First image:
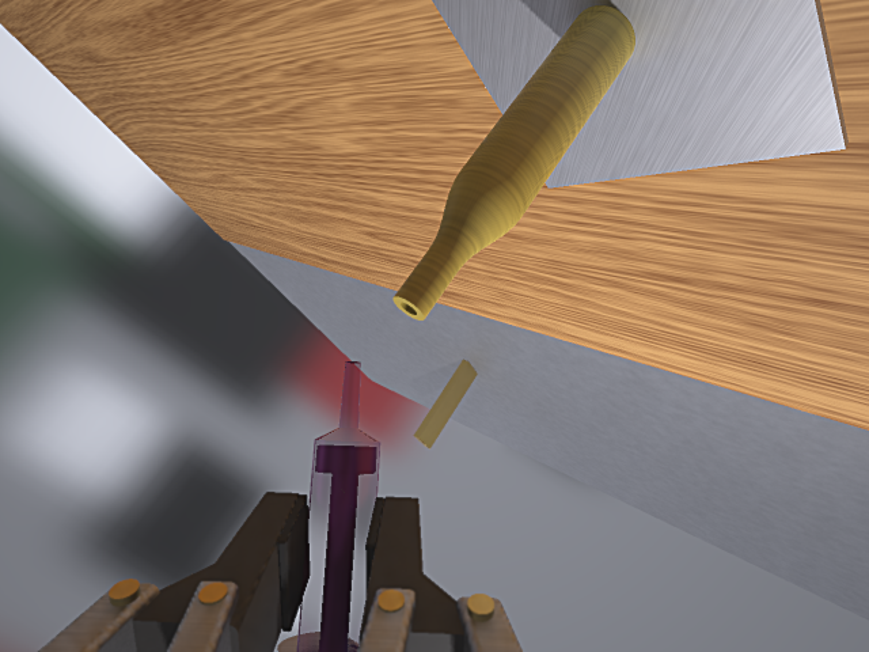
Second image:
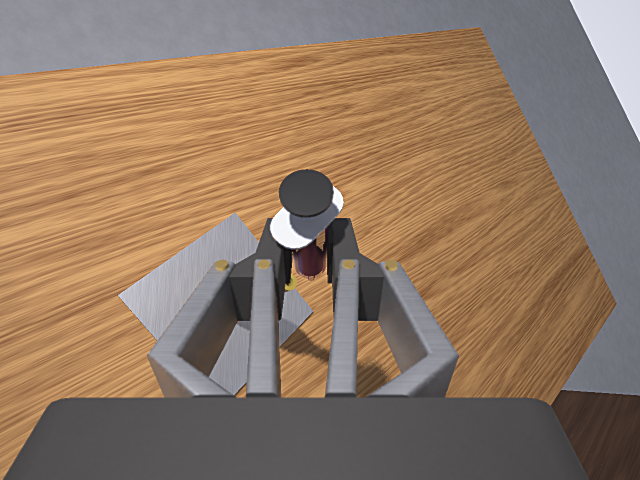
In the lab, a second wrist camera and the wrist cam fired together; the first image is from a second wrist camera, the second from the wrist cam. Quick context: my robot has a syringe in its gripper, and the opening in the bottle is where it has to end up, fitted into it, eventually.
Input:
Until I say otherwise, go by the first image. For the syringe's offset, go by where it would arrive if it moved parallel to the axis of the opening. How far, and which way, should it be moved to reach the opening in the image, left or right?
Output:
3.5 mm right
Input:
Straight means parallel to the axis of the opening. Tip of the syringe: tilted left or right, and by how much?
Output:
Left by 32°
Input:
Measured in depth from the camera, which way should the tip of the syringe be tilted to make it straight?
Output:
Away from the camera
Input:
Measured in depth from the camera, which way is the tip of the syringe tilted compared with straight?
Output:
Toward the camera
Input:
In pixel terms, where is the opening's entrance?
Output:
(408, 308)
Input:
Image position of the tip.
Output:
(353, 362)
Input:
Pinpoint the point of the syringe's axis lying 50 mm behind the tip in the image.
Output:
(338, 576)
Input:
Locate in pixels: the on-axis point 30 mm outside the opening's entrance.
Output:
(340, 403)
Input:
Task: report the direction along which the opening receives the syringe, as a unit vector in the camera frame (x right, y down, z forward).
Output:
[0.54, -0.78, 0.31]
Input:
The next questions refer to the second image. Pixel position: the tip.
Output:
(311, 277)
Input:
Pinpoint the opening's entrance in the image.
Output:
(289, 281)
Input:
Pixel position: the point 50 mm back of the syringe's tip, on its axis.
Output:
(308, 235)
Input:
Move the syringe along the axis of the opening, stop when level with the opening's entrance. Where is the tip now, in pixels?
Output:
(294, 283)
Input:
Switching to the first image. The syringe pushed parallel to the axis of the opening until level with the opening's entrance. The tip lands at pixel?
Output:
(397, 301)
